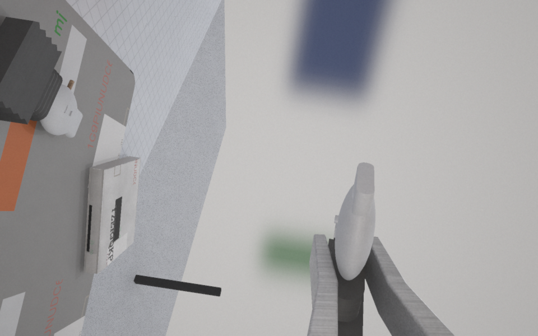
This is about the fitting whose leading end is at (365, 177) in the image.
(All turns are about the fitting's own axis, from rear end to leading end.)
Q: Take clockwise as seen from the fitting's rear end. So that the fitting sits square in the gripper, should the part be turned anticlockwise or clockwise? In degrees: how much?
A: clockwise, 16°
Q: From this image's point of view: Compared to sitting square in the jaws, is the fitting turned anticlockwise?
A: no
